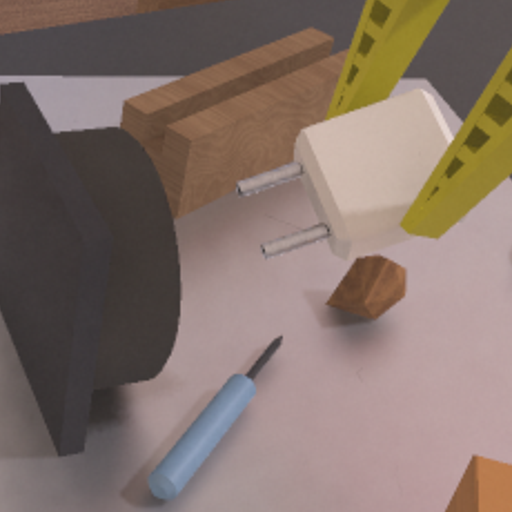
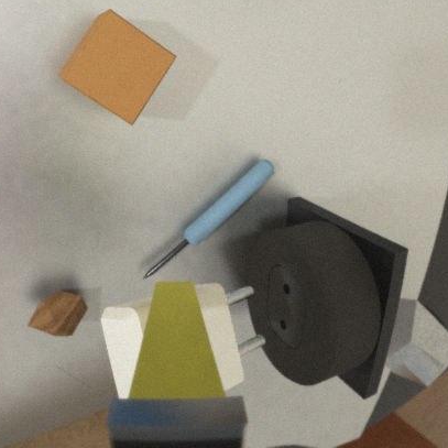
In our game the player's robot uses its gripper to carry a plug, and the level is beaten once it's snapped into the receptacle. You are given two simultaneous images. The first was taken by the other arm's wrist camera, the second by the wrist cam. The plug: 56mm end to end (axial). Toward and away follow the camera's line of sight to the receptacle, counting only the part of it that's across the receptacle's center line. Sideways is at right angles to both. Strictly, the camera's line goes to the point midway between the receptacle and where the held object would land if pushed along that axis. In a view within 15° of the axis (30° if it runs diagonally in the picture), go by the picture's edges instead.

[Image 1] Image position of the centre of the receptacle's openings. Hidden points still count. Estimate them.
[135, 254]
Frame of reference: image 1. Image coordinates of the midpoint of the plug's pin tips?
[249, 221]
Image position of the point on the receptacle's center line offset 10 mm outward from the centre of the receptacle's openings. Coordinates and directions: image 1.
[167, 250]
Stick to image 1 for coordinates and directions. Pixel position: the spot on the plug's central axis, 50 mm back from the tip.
[429, 158]
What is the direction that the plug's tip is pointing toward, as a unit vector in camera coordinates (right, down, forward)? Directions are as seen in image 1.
[-0.94, 0.33, 0.06]
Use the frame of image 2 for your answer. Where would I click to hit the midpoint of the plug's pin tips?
[255, 315]
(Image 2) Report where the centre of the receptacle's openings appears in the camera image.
[285, 307]
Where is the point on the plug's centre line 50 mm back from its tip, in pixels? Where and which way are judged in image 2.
[140, 361]
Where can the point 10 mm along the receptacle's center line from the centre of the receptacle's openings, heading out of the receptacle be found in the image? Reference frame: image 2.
[264, 313]
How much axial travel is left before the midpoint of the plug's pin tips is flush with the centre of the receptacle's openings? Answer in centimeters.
2.5 cm
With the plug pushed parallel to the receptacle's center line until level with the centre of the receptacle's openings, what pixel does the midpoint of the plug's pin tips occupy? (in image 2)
[313, 298]
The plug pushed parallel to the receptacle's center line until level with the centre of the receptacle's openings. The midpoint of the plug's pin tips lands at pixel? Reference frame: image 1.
[164, 232]
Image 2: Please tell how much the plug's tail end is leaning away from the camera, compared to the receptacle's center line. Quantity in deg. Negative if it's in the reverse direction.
-22.1
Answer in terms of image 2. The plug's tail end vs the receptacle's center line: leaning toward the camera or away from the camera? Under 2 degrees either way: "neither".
toward
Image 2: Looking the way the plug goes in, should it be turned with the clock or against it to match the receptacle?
With it
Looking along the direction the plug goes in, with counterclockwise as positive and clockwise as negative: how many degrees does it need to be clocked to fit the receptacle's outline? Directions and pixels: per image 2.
-27.6°
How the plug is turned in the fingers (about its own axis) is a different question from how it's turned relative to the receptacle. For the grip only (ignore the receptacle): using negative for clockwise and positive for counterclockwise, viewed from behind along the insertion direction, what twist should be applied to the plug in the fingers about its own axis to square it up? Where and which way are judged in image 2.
-26.1°
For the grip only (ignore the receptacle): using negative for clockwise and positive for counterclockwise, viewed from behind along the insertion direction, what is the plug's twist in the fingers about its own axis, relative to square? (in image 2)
26.1°
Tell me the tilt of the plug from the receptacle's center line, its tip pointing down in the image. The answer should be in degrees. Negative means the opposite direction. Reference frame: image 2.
-7.2
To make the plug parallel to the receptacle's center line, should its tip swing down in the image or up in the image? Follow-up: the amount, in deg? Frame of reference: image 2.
down, 7.2 degrees
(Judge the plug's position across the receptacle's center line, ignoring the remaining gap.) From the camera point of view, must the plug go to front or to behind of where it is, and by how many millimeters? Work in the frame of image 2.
To behind, 24 mm
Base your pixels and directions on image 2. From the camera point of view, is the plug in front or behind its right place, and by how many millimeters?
In front, 24 mm
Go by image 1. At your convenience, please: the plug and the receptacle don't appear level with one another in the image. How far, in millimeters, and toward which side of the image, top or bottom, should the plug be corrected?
Toward the bottom, 5 mm
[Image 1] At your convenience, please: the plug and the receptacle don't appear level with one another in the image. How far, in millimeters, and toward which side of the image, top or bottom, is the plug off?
Toward the top, 5 mm
